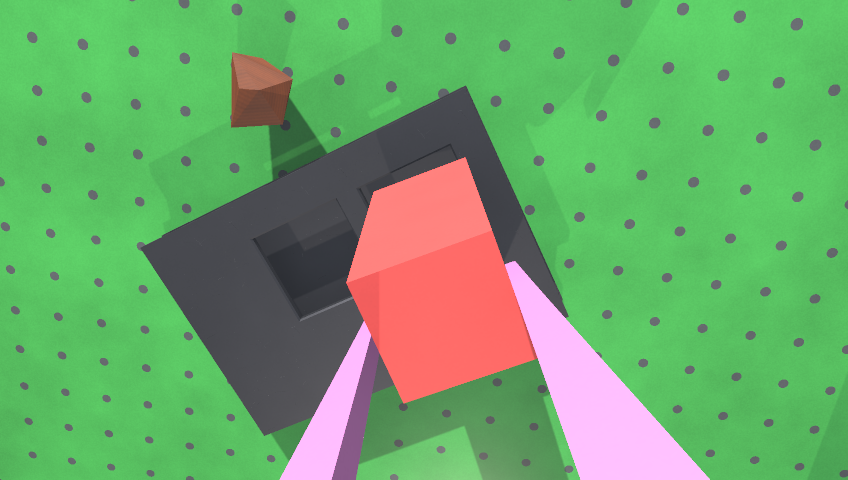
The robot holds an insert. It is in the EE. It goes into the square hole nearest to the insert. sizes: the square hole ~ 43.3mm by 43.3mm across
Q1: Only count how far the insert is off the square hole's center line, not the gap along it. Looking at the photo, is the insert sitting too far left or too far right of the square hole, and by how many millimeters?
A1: Too far right, 4.9 mm

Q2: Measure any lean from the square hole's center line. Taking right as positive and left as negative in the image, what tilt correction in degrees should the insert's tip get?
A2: 6°

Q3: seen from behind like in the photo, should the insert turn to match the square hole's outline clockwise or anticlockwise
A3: anticlockwise

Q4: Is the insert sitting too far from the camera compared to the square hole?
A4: No

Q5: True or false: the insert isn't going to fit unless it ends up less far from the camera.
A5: False

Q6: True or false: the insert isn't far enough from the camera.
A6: True
